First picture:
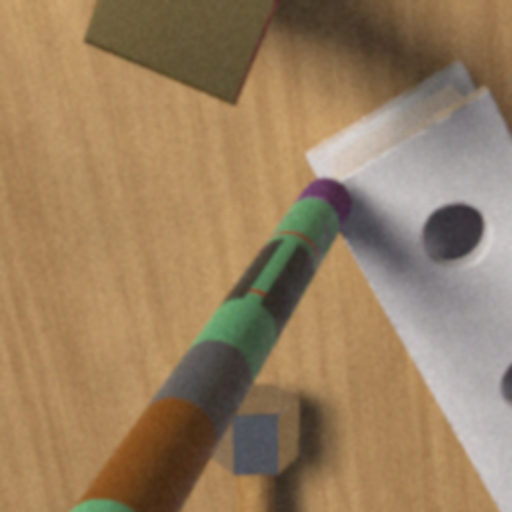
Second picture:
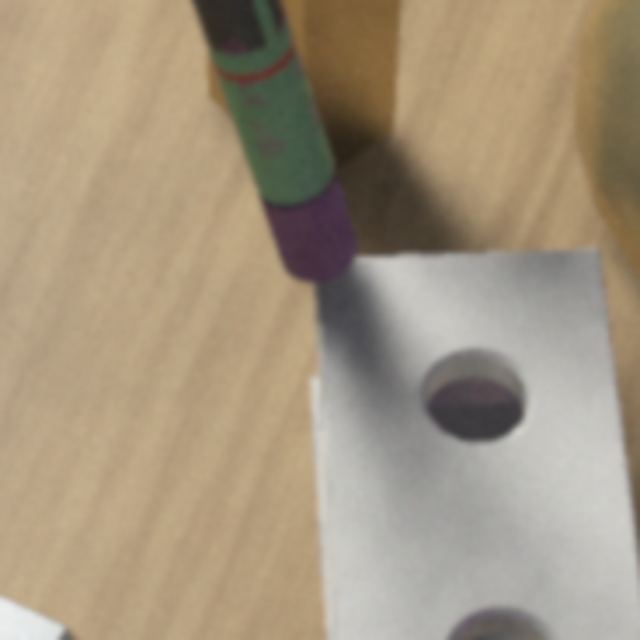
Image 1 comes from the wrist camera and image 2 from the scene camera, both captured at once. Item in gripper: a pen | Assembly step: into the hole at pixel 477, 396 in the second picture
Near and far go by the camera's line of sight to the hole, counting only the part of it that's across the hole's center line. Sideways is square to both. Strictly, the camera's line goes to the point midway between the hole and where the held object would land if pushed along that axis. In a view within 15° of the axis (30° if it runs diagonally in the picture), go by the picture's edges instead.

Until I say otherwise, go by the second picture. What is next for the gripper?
Swing the pen's tail end 14° to the right and 6° nearer to the camera, pivoting on its leading end. Shift the pen 18 mm to the right and 16 mm nearer to the camera. Then slide it straight in.
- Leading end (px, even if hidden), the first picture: (327, 201)
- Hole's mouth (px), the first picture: (456, 237)
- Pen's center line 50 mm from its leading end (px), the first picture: (264, 299)
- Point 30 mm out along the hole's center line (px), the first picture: (490, 294)
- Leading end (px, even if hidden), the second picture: (321, 258)
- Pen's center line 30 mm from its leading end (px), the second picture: (259, 68)
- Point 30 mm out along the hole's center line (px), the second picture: (494, 236)
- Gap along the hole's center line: 2 mm
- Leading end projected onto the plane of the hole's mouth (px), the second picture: (321, 269)
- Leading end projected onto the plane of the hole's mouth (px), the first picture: (326, 198)
